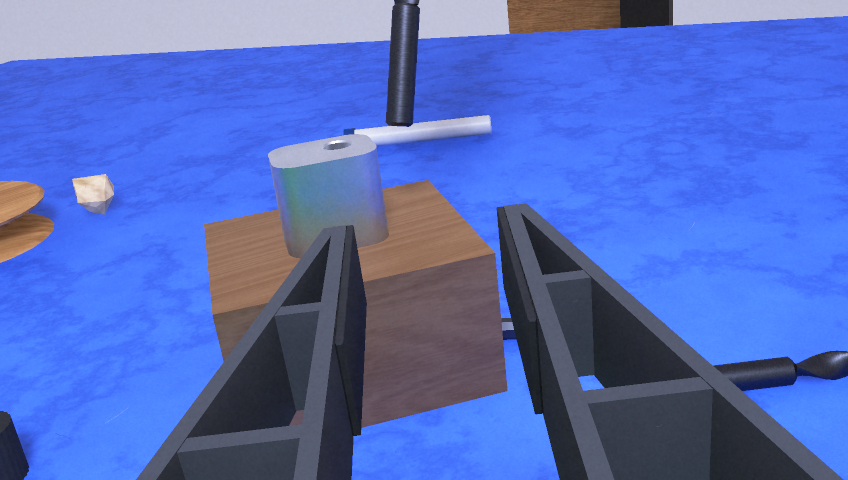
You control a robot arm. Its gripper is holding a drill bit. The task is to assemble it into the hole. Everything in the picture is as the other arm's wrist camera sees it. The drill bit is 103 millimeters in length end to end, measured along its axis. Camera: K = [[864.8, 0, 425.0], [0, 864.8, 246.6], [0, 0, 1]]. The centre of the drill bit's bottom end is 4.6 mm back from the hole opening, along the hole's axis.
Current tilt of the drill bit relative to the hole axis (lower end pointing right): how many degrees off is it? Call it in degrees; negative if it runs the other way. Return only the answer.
-12
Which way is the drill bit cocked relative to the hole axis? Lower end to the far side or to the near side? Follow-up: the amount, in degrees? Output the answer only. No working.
near side, 18°
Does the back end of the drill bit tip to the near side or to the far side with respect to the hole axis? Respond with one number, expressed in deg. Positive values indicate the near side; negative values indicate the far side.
-18
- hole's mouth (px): (337, 144)
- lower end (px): (399, 125)
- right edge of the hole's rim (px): (350, 143)
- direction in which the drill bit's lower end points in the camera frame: [-0.06, 0.99, 0.09]
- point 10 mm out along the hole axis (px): (333, 120)
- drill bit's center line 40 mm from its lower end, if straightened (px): (385, 22)
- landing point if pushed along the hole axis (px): (400, 137)
